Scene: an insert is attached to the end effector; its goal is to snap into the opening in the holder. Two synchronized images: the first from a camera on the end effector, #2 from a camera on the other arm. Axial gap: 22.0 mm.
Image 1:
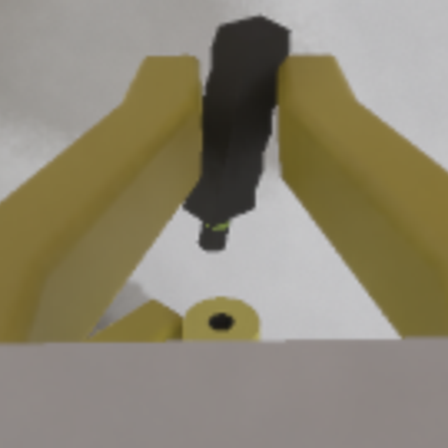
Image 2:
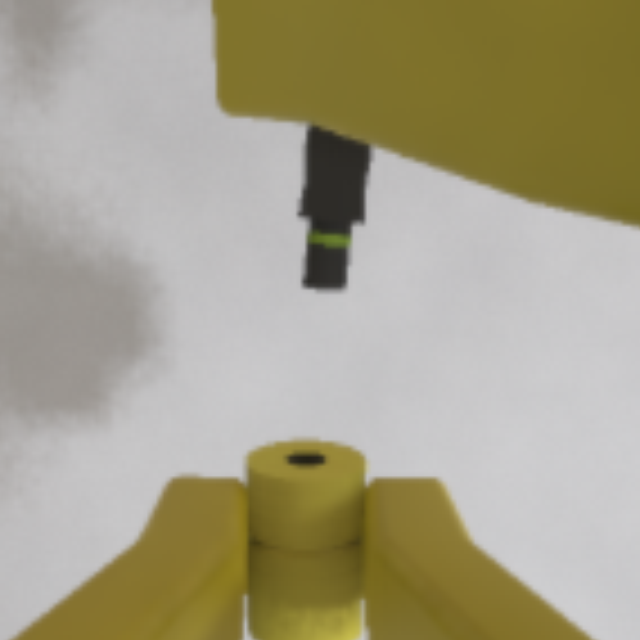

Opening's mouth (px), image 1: (221, 322)
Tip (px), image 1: (211, 244)
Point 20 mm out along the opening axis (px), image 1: (221, 237)
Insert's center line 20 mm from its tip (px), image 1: (231, 147)
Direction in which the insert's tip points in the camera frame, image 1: [-0.18, 0.89, 0.41]
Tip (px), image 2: (323, 289)
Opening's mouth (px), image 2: (305, 459)
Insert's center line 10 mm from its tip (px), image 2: (333, 198)
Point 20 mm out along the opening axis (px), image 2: (306, 297)
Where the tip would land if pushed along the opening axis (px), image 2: (321, 472)
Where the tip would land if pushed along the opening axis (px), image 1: (211, 340)
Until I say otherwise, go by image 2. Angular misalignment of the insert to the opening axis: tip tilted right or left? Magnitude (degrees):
5.6 deg left
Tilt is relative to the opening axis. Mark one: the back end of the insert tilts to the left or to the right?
right
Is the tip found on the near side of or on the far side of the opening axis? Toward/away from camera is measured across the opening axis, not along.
Near side
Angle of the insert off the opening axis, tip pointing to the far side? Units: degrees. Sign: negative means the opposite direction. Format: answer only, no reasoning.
-8.0
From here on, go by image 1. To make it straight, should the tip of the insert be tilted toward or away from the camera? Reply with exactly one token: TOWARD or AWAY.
AWAY
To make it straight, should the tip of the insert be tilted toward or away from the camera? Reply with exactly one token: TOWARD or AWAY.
AWAY
